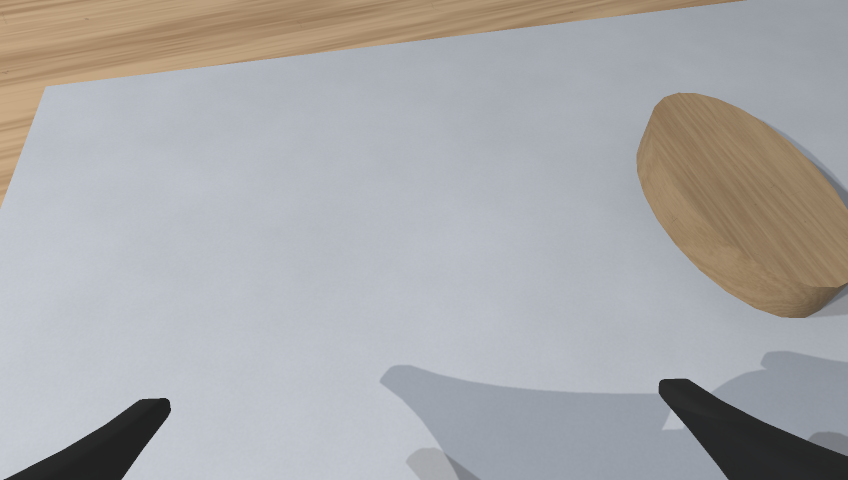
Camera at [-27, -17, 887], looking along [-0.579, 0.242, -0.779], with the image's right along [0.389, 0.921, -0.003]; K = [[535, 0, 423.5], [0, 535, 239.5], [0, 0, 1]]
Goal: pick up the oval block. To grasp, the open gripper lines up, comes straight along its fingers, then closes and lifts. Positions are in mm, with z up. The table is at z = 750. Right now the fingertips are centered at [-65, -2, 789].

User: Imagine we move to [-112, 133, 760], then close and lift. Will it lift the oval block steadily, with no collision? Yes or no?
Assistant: Yes

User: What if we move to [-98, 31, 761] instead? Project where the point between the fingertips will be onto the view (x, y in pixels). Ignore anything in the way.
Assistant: [482, 286]

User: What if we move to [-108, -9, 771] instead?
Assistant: [330, 287]

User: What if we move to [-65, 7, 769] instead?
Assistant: [455, 418]

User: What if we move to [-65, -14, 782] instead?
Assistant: [361, 434]

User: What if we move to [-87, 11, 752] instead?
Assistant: [434, 361]
